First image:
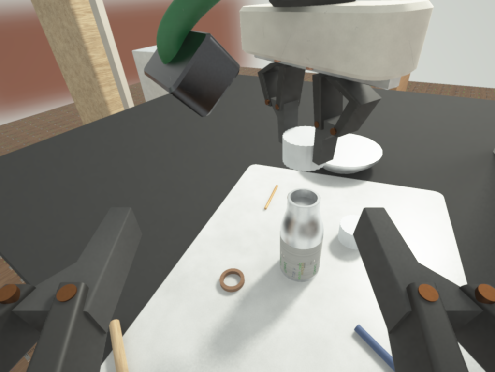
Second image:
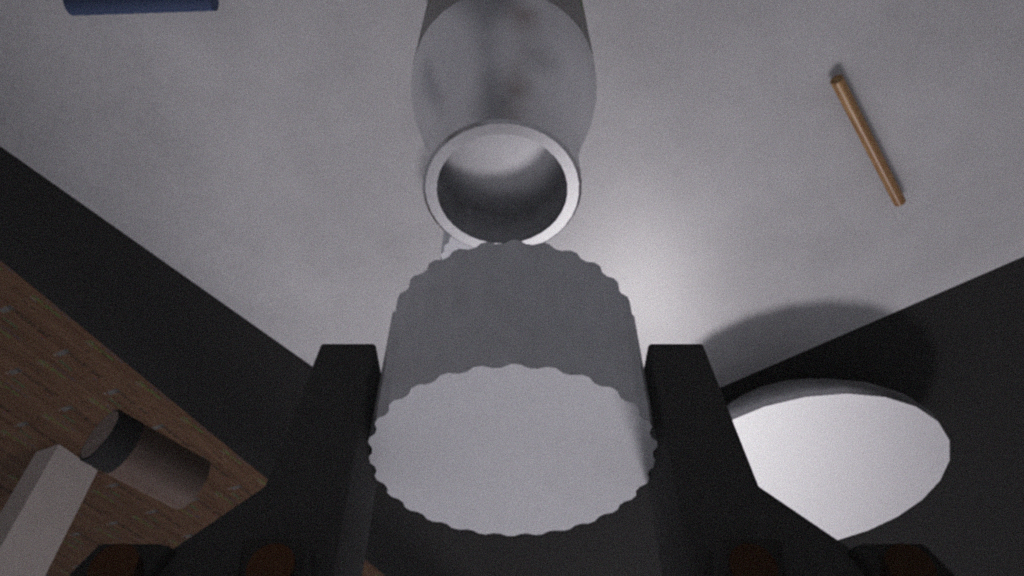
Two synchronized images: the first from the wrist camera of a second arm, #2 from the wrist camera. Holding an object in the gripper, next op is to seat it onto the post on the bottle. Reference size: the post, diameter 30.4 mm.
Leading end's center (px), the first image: [304, 159]
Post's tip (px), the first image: [303, 197]
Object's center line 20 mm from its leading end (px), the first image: [305, 137]
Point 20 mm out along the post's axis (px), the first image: [305, 179]
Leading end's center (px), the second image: [513, 336]
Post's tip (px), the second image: [502, 192]
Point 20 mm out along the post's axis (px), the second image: [501, 259]
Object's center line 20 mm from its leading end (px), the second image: [512, 447]
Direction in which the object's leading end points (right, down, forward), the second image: [0.00, -0.66, 0.75]
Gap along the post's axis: 39 mm
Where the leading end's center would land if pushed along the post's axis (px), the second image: [512, 189]
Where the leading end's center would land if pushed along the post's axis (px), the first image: [301, 196]
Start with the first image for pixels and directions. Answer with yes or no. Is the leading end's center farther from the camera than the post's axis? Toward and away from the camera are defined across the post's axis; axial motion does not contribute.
Yes
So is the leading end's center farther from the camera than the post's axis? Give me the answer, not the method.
Yes
